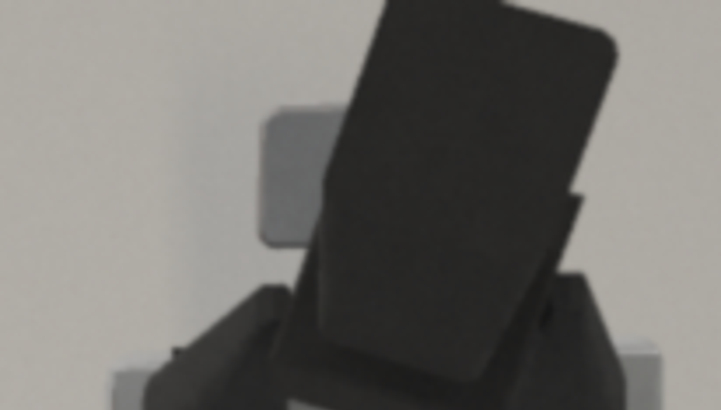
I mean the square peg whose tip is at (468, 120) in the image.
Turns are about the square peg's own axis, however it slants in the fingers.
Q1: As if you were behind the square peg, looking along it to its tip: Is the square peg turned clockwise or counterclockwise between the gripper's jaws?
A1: Counterclockwise

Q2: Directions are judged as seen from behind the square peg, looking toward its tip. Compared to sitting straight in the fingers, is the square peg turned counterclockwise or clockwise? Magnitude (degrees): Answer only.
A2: 19° counterclockwise

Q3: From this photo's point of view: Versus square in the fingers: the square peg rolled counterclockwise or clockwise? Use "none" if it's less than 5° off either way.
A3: Clockwise

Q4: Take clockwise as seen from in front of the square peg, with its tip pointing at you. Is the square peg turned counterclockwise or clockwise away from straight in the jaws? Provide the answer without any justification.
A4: Clockwise
